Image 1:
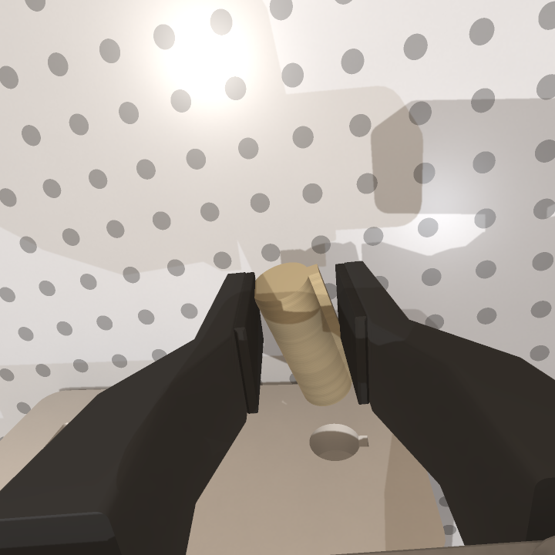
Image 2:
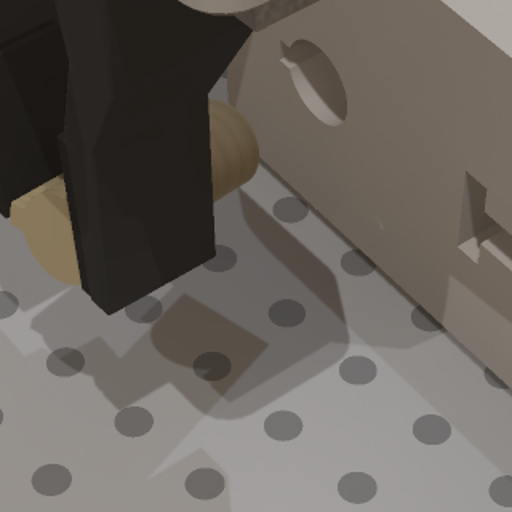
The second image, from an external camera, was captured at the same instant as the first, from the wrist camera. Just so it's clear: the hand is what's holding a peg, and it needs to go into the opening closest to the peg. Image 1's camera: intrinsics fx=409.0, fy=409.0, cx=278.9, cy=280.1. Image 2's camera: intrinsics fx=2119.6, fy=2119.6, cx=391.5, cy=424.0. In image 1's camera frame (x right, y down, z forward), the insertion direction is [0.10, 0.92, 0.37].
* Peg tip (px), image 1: [326, 384]
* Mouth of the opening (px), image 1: [334, 441]
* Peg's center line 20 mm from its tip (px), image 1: [302, 330]
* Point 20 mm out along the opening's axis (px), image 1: [330, 381]
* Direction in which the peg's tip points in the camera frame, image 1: [0.35, 0.77, 0.53]
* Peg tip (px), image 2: [222, 142]
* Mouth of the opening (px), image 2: [317, 83]
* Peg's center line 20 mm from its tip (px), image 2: [133, 195]
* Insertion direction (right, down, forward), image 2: [0.76, -0.48, 0.43]
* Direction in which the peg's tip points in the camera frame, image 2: [0.56, -0.46, 0.69]
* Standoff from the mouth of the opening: 18.4 mm
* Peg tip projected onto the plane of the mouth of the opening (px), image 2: [321, 89]
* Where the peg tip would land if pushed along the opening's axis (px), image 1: [330, 439]
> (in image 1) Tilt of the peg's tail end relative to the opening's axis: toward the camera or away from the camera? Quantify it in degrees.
Toward, 13°
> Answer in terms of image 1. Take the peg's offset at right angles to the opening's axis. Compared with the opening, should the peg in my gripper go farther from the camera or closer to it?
It should go closer to the camera.
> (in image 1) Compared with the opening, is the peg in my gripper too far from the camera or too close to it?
It's too far from the camera.
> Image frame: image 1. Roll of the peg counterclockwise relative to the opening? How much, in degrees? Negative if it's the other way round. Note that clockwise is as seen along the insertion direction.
6
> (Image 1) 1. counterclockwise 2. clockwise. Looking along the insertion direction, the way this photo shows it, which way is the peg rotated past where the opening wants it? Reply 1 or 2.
1
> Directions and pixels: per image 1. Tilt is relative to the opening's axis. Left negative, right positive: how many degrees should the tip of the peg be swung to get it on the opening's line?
-14°
